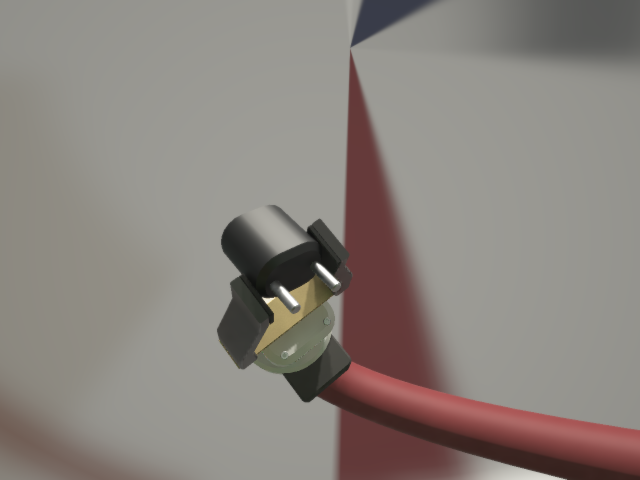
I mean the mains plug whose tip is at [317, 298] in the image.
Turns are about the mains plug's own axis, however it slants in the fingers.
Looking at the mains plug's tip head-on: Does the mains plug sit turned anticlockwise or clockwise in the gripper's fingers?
clockwise
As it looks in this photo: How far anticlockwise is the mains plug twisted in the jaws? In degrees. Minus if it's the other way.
-17
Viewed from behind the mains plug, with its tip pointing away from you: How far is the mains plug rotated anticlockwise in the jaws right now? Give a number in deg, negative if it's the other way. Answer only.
17
